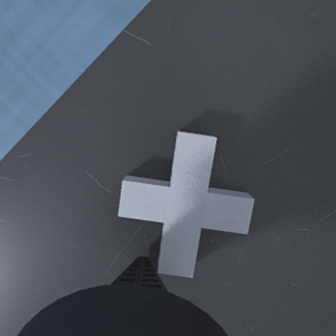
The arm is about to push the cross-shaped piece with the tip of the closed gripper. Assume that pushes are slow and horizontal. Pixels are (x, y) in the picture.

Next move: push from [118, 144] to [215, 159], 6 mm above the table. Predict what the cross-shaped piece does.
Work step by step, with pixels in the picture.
In the picture, it goes mostly right.
The center of mass is at [185, 204].
The push's line passes above the center of mass.
Pushing right, above the center of mass, turns it clockwise.
Answer: It slides, and turns clockwise by about 35° (seen from above).
